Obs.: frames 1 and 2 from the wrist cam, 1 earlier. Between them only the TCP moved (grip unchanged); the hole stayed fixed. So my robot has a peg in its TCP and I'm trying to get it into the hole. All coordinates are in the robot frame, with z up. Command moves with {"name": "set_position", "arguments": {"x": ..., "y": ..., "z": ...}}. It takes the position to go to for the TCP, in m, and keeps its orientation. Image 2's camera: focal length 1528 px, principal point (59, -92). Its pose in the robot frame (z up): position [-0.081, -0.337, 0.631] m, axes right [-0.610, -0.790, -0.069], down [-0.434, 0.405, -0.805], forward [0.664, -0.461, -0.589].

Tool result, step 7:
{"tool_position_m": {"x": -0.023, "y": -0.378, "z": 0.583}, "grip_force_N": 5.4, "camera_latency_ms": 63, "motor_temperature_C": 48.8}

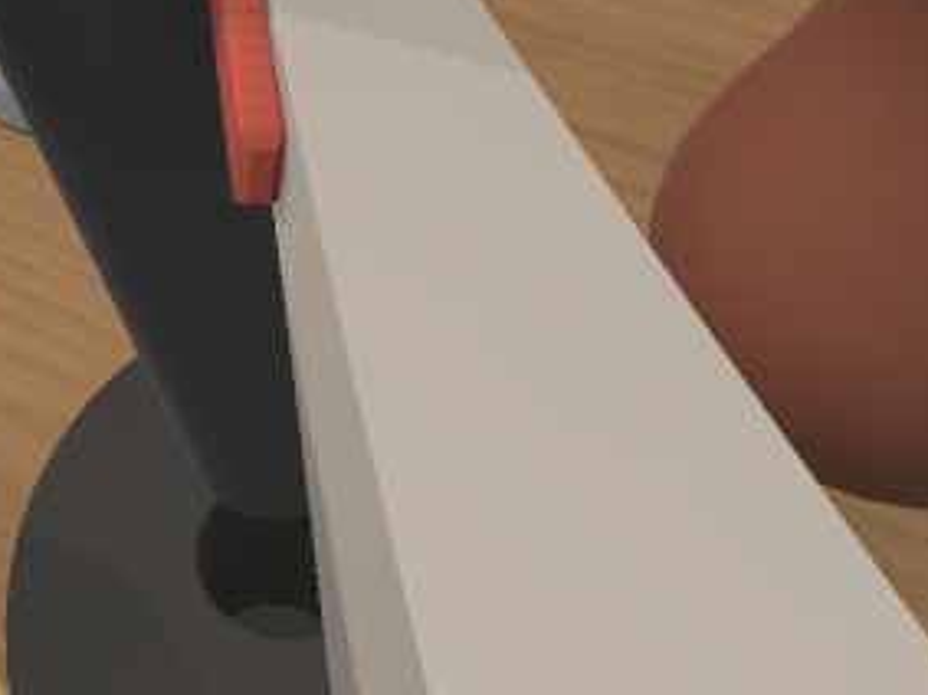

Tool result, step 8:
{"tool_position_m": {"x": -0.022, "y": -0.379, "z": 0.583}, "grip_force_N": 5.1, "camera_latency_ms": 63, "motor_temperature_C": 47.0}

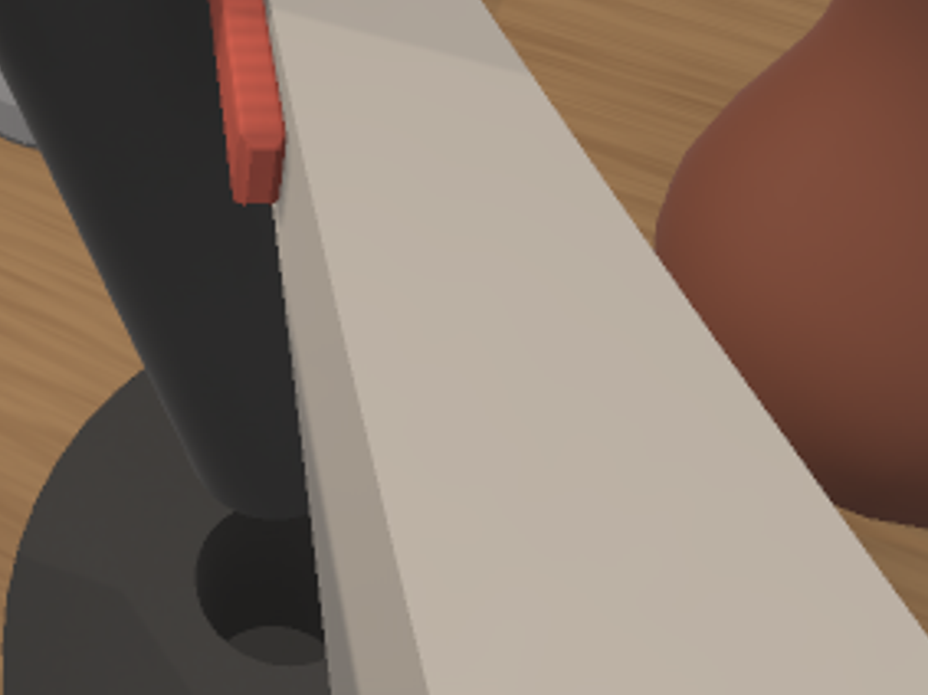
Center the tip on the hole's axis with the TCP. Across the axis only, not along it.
{"name": "set_position", "arguments": {"x": -0.022, "y": -0.379, "z": 0.583}}
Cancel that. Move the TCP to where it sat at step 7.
{"name": "set_position", "arguments": {"x": -0.023, "y": -0.378, "z": 0.583}}
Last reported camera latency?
63 ms
